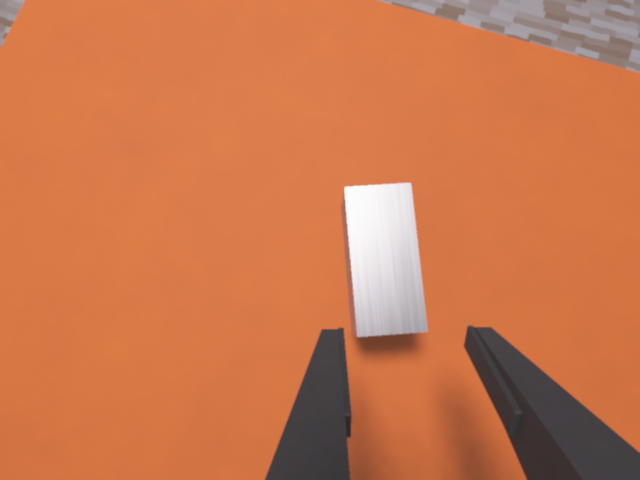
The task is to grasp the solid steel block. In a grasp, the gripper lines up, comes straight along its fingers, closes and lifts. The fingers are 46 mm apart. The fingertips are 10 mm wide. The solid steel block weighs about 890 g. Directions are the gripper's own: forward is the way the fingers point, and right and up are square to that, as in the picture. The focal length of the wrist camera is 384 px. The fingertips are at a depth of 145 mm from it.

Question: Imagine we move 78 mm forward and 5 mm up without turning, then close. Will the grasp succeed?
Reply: Yes

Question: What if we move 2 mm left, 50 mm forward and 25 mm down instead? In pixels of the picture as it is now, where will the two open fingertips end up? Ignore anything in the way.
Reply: (334, 312) and (421, 310)

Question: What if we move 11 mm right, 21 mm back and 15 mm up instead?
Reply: (382, 343) and (530, 341)
